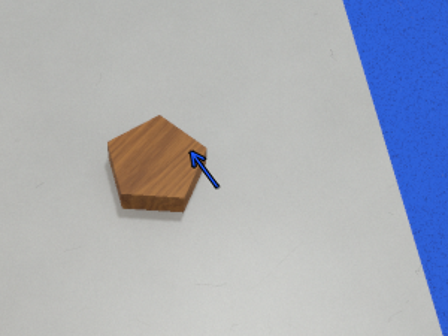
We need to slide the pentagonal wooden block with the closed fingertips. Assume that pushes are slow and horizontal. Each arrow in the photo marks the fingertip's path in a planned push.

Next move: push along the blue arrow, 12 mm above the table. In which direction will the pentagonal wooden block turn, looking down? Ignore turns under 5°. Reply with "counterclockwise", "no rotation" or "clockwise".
counterclockwise
